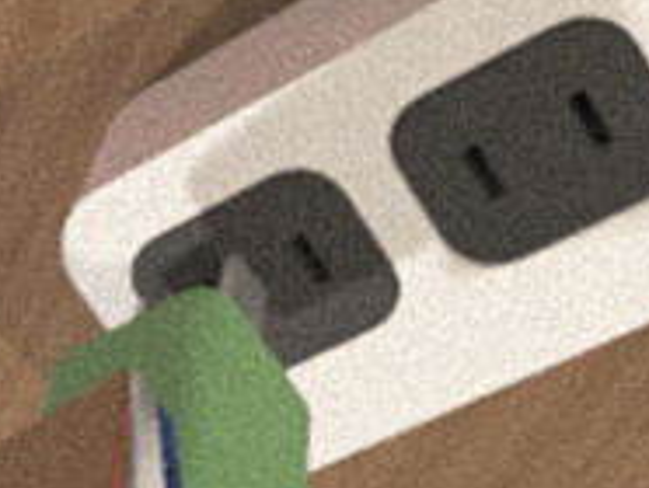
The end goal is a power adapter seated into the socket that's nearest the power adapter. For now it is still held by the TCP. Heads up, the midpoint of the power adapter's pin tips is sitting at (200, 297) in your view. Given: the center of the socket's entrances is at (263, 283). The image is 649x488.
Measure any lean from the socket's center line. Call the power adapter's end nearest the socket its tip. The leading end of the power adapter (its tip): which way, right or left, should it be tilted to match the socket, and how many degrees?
Right, 2°
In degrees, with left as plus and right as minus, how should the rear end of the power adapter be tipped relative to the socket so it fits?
+2°
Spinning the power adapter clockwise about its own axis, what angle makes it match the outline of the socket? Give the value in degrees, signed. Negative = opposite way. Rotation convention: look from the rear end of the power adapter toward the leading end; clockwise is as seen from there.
0
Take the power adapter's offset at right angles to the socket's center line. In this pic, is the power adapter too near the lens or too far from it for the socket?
Too far
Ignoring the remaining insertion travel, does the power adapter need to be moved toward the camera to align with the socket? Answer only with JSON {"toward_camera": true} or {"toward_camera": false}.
{"toward_camera": true}
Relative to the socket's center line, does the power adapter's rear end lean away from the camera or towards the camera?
Away
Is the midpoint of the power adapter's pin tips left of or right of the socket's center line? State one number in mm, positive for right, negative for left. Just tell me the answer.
-6.8
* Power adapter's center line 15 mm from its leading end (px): (187, 368)
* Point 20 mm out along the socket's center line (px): (245, 369)
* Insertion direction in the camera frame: [0.20, -0.48, 0.86]
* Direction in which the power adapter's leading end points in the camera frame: [0.17, -0.53, 0.83]
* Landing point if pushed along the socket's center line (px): (204, 282)
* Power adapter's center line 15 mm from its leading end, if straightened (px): (182, 362)
